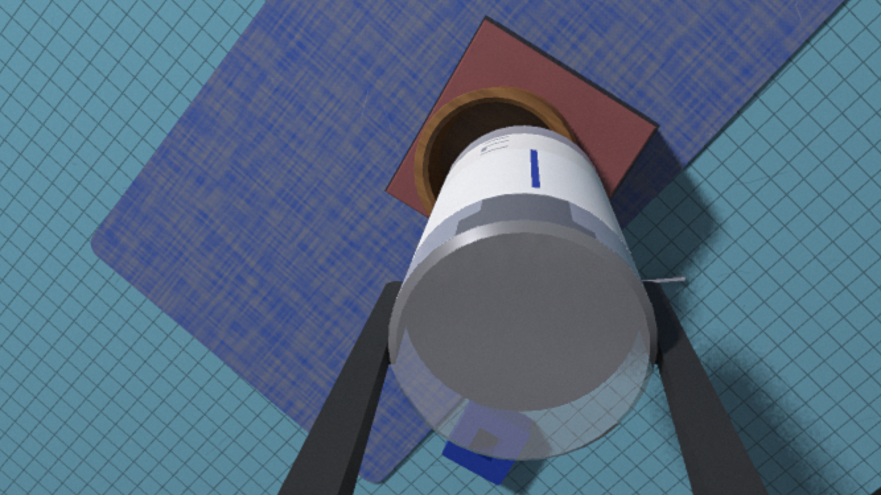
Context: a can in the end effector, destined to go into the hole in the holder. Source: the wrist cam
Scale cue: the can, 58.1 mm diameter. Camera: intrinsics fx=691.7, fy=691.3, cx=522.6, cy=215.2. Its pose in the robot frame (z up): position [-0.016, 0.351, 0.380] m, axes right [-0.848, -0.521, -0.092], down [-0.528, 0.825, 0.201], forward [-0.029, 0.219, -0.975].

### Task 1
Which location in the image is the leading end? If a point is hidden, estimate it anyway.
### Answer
(523, 204)
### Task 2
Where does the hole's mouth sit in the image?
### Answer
(495, 172)
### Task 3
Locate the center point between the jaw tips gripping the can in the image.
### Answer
(523, 287)
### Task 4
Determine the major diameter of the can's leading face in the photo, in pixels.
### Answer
149
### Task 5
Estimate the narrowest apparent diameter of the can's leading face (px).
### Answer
142
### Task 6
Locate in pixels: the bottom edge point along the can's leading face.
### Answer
(523, 273)
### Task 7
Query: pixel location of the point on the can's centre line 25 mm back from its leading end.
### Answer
(523, 226)
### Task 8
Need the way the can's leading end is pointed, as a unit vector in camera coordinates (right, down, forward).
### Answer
[0.00, -0.31, 0.95]
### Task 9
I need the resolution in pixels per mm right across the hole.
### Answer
2.3
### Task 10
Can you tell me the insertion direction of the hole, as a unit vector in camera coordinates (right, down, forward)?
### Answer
[0.09, -0.20, 0.98]
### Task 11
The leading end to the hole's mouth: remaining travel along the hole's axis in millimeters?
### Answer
Hard to tell when looking along the axis: probably 41 to 72 mm. A side view would settle it.
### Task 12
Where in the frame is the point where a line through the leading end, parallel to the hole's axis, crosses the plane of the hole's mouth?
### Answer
(532, 184)
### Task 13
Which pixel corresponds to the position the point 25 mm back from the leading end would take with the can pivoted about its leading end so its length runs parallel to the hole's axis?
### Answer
(515, 218)
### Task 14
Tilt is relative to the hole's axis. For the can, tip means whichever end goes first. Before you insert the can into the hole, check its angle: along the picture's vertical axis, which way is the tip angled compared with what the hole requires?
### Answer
Up
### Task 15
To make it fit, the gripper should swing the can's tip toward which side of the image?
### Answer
Right
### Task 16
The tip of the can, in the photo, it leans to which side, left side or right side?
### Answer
left
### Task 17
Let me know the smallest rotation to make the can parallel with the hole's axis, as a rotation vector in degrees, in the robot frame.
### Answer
[3, 8, 0]
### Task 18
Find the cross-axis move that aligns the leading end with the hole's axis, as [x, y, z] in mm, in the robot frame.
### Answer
[16.3, 4.2, 0.0]
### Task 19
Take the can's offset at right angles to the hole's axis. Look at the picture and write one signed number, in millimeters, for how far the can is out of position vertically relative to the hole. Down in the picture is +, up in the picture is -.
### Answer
+5.0 mm
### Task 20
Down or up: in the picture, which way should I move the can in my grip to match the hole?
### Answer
up
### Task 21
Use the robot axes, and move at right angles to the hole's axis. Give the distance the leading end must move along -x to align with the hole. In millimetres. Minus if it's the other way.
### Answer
-16.3
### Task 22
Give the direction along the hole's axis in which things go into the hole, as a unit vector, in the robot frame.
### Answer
[0.00, 0.00, -1.00]
